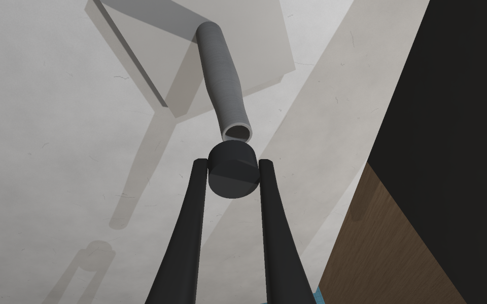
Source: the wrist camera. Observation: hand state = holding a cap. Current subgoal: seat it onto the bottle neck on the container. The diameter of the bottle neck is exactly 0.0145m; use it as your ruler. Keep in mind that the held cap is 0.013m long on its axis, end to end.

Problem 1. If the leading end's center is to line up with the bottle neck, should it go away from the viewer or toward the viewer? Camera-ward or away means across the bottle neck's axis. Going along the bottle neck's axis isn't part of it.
Away
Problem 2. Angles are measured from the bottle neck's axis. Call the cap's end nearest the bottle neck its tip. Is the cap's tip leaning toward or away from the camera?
It's leaning away from the camera.
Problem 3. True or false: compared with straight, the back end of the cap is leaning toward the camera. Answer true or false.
true
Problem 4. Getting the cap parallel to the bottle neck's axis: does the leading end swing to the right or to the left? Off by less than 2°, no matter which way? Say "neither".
Left
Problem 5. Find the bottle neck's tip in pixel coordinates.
(237, 135)
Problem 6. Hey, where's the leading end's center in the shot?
(232, 159)
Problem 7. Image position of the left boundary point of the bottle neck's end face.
(222, 139)
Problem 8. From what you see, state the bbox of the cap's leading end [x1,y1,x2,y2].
[208, 139, 255, 177]
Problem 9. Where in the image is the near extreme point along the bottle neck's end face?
(234, 123)
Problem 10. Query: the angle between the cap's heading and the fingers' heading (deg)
8
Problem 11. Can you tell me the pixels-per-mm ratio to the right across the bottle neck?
2.2
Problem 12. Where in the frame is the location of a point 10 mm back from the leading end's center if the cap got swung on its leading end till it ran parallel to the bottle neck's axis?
(236, 176)
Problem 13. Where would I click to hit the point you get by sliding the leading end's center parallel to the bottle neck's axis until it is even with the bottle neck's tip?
(225, 133)
